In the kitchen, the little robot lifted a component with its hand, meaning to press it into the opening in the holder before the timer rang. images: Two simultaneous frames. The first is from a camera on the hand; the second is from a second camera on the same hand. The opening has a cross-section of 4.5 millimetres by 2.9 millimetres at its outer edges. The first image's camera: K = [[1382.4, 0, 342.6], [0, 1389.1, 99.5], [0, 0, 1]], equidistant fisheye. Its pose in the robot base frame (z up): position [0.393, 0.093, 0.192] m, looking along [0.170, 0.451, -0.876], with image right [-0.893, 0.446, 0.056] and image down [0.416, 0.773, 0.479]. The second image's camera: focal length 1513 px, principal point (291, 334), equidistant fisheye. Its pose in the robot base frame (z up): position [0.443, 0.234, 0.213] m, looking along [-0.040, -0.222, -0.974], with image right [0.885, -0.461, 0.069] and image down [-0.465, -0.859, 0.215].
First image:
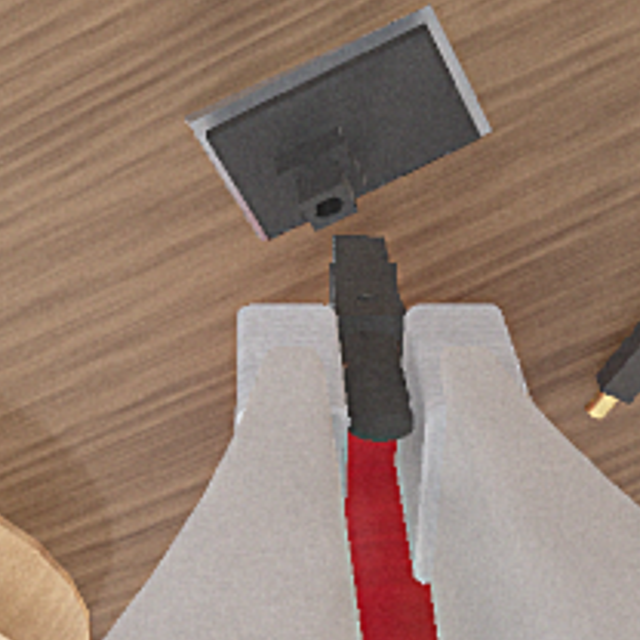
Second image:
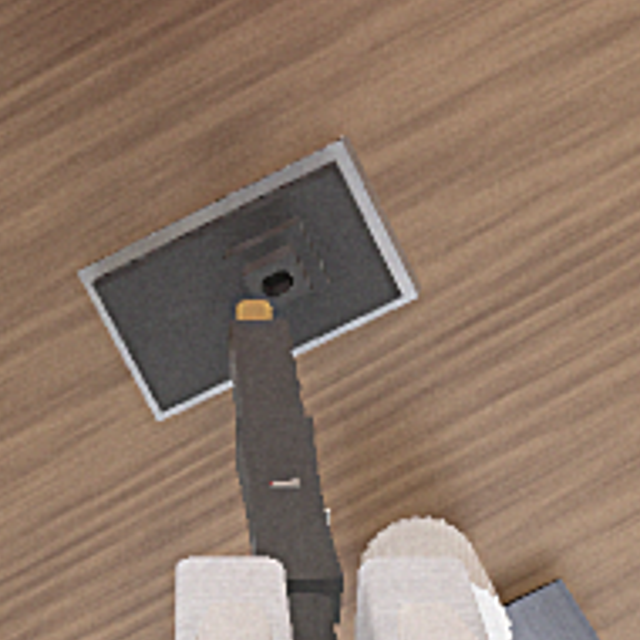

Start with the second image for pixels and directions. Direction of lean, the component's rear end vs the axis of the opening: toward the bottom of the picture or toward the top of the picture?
down
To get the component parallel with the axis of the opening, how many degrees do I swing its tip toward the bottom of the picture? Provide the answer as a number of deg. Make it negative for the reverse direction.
+20.7
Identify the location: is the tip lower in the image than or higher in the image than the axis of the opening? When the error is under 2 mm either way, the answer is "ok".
ok
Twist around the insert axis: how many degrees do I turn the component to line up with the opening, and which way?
28.2°, counterclockwise
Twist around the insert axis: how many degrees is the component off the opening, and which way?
28.2°, clockwise
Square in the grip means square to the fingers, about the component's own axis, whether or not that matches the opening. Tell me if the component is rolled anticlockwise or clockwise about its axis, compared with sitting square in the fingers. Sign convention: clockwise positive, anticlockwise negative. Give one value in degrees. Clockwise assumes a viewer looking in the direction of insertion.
+0.1
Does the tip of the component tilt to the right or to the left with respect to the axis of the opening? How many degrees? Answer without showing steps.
left, 6.0 deg
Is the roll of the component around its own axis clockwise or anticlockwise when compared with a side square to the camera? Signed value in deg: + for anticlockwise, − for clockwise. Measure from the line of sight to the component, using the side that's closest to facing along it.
-9.3
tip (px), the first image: (357, 244)
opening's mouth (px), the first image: (328, 208)
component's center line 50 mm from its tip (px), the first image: (369, 341)
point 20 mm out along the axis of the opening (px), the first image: (345, 283)
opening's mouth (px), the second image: (276, 283)
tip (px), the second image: (253, 308)
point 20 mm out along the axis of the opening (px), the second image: (275, 320)
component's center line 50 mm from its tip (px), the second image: (298, 596)
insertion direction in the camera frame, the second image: [0.00, -0.25, 0.97]
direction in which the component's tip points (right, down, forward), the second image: [-0.11, -0.57, 0.81]
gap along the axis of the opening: 11.4 mm
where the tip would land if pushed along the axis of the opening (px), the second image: (255, 288)
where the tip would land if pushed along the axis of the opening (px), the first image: (347, 203)
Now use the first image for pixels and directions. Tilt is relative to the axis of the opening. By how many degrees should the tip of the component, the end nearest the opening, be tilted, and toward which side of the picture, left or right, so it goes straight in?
1.7° to the left
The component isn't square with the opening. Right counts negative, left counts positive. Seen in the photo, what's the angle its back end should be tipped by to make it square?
-1.7°
